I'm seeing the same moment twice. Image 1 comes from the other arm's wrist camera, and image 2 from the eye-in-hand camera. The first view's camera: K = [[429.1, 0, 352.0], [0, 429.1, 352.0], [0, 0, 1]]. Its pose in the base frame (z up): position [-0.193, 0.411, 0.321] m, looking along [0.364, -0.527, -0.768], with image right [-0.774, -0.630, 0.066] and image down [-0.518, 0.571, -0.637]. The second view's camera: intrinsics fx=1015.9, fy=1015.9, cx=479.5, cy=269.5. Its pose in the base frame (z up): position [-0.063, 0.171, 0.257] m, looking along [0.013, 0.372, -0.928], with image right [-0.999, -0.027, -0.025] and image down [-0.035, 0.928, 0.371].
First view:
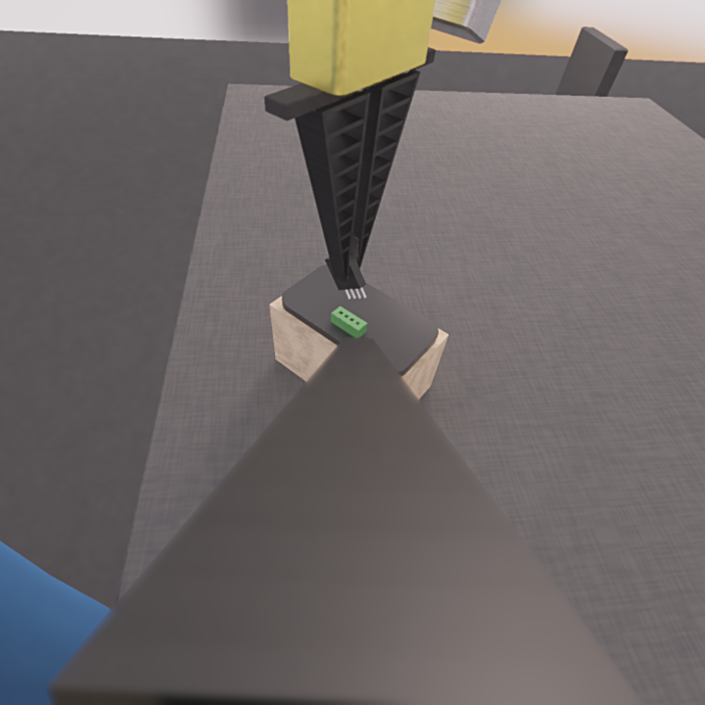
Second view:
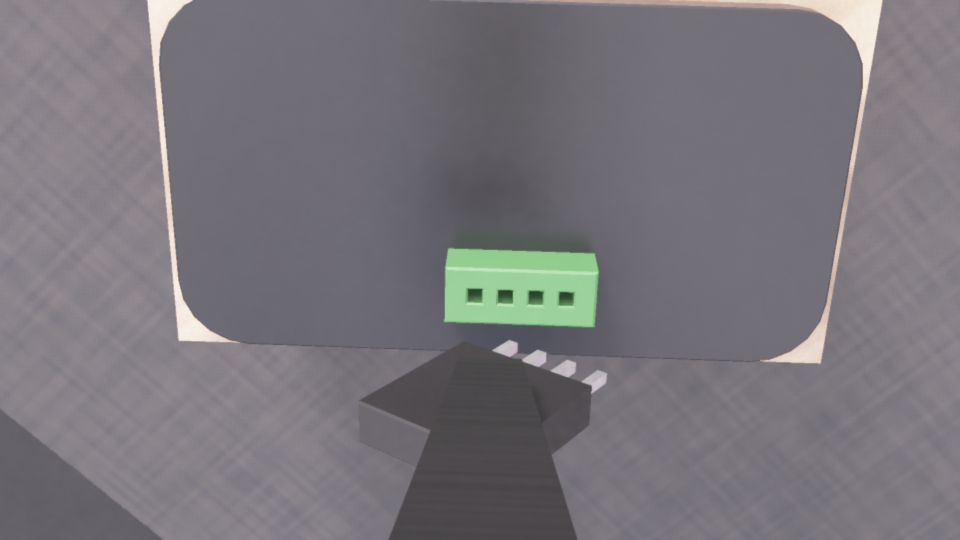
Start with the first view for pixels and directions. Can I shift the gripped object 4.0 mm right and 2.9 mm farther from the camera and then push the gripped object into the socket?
No. That move goes the wrong way. Tilt the gripped object's rear end 27.9 deg right and 21.8 deg closer to the camera, pivoting on its leading end. Shift the gripped object 4.0 mm left and 2.9 mm farther from the camera. Then slide it straight in.
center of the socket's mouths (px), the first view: [349, 317]
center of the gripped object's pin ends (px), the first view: [356, 298]
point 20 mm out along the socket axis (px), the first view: [350, 297]
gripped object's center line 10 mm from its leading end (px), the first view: [350, 284]
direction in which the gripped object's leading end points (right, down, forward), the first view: [0.39, 0.82, 0.42]
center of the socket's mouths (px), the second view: [520, 298]
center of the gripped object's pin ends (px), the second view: [556, 360]
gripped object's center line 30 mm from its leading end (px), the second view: [426, 446]
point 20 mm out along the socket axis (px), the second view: [522, 351]
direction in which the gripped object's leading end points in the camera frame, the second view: [0.59, -0.29, 0.75]
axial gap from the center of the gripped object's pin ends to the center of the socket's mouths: 22.4 mm
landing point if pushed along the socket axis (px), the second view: [550, 299]
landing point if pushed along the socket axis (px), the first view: [354, 321]
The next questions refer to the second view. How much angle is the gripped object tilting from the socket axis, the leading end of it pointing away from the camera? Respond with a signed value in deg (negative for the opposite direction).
4.1
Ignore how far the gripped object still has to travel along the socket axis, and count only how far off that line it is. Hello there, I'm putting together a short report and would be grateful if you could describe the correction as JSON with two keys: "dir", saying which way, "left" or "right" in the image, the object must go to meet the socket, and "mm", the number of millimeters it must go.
{"dir": "left", "mm": 4.9}
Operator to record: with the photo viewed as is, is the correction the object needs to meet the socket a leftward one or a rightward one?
Leftward
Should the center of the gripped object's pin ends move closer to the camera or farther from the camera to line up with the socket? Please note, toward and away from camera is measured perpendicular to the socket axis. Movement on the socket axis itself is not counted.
closer
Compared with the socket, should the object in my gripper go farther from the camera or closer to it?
It should go closer to the camera.
